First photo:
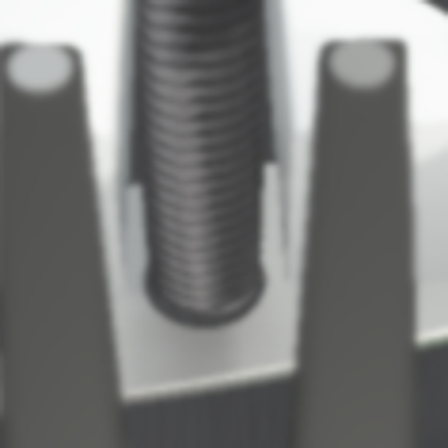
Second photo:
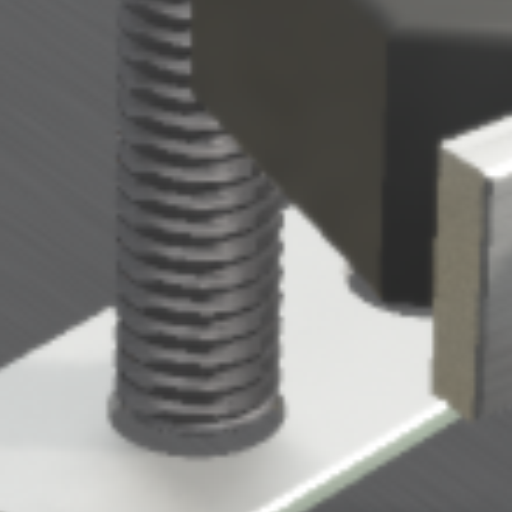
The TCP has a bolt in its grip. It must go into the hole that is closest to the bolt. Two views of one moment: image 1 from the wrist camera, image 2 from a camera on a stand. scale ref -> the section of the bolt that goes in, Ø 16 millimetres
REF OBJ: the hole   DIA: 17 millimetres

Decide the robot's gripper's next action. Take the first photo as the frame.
It's lined up and straight, so push it straight in.
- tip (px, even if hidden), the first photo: (204, 272)
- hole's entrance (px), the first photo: (204, 278)
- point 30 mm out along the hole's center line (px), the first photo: (202, 142)
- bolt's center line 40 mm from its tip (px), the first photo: (201, 79)
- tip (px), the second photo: (196, 394)
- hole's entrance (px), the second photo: (196, 409)
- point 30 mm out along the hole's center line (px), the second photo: (199, 133)
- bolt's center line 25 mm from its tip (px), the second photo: (200, 164)
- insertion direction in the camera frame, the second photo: [0.04, 0.83, 0.56]
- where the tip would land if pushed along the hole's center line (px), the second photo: (196, 409)
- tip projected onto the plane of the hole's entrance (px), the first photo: (204, 279)
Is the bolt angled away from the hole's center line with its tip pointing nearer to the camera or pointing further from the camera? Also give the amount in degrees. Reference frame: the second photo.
0°
